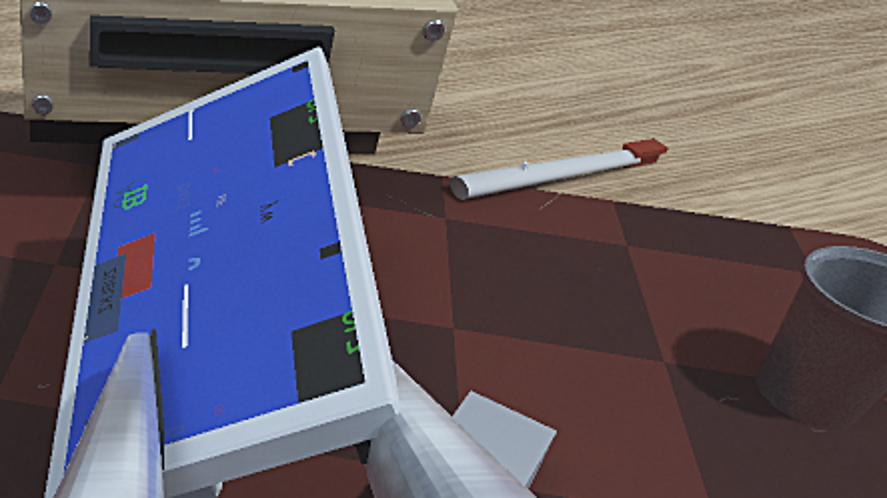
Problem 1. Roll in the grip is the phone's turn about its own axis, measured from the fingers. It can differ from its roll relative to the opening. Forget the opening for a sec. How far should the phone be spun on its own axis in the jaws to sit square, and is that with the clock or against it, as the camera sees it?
27 degrees with the clock
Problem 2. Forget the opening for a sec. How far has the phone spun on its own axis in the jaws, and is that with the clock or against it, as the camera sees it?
27 degrees against the clock
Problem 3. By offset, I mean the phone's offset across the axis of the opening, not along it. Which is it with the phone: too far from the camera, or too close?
Too far from the camera, 2.9 mm.
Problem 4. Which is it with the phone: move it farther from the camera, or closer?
Move it closer to the camera, 2.9 mm.
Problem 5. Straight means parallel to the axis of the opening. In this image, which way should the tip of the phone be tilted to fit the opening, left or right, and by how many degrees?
Left, 4 degrees
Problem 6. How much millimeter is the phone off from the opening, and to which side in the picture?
2.2 mm to the left
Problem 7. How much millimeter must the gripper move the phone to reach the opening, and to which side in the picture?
2.2 mm to the right
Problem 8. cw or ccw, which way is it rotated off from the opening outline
ccw
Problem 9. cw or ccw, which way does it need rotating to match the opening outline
cw
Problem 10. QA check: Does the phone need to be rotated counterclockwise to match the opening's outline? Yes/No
No
